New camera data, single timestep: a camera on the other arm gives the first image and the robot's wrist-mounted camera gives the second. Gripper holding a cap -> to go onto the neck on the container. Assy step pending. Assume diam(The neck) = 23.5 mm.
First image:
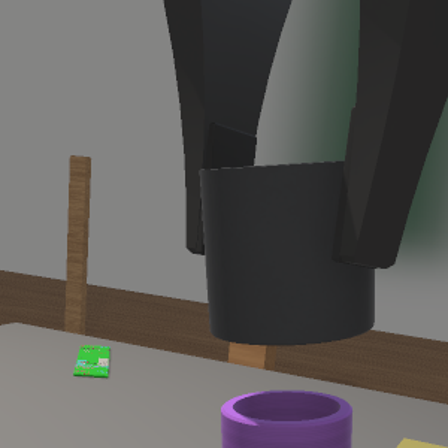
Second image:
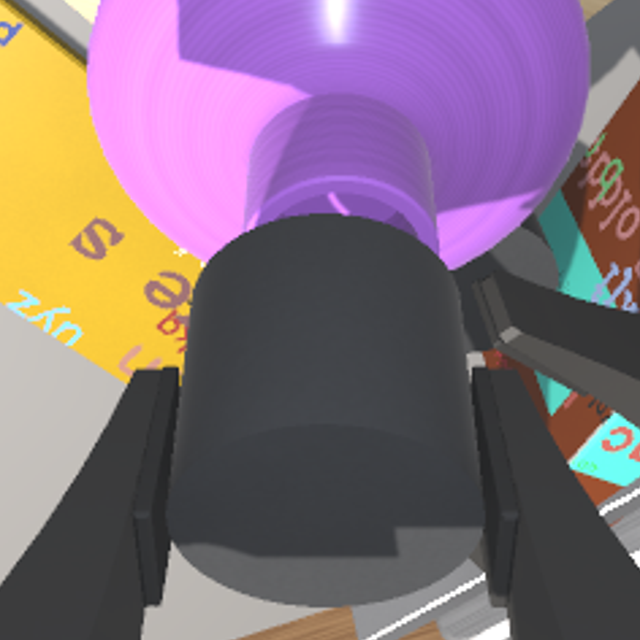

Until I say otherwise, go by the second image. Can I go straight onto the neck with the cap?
Not yet. Swing the cap's tail end 3 degrees toward the viewer, pivoting on its leading end. Move the cap 1.7 mm to the right and 3.3 mm away from the viewer. Then guide it straight on.
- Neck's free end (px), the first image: (286, 405)
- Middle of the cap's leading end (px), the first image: (291, 327)
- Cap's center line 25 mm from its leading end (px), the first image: (287, 178)
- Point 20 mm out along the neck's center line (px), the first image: (286, 292)
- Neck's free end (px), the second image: (340, 259)
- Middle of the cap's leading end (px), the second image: (325, 314)
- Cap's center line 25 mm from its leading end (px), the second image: (325, 505)
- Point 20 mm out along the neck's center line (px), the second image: (342, 379)
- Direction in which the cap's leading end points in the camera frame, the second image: [0.01, -0.72, 0.69]
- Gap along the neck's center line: 13.5 mm
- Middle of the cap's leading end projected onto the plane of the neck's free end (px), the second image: (325, 237)
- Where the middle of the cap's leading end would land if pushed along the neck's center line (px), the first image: (290, 400)
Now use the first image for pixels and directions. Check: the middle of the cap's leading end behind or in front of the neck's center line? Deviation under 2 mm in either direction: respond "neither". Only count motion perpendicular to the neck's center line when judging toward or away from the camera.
Behind
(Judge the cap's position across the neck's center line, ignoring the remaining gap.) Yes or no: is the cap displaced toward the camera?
No
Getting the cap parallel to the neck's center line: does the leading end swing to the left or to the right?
Left
